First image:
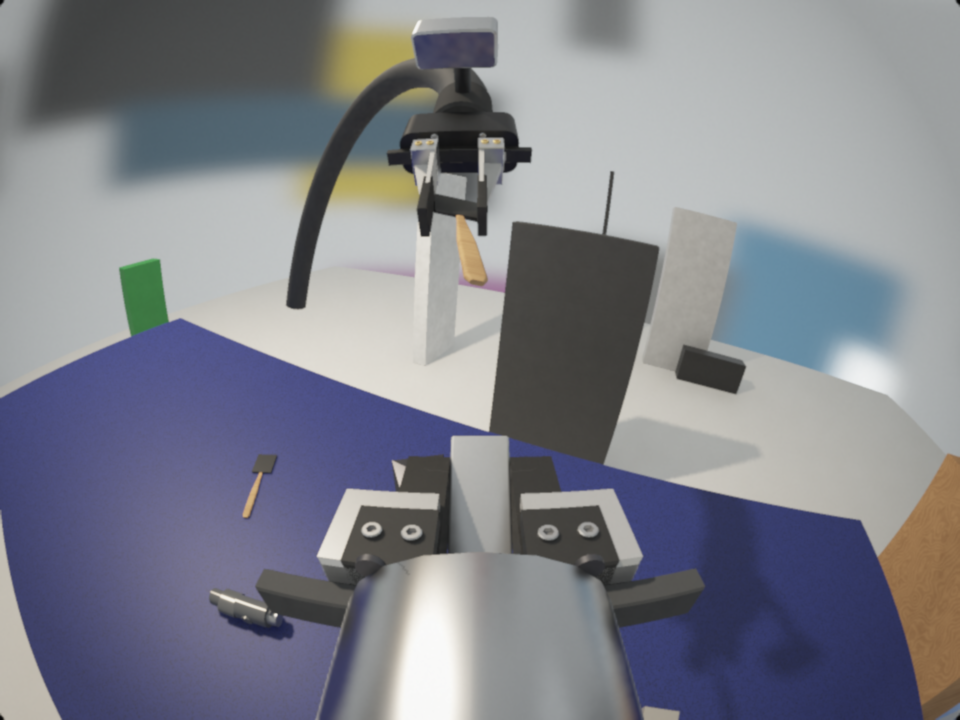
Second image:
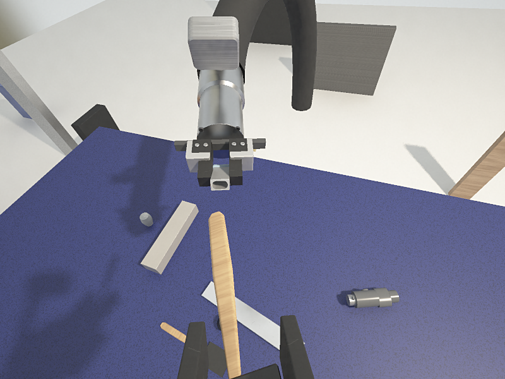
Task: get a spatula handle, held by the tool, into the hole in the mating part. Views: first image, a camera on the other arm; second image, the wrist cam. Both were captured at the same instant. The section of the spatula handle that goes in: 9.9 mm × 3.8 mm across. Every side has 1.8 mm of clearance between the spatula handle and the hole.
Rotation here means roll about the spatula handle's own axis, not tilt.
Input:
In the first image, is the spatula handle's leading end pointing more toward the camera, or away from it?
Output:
toward

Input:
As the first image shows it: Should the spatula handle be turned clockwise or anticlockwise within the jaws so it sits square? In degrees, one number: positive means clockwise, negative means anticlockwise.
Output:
-16

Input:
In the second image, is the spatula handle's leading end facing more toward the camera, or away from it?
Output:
away
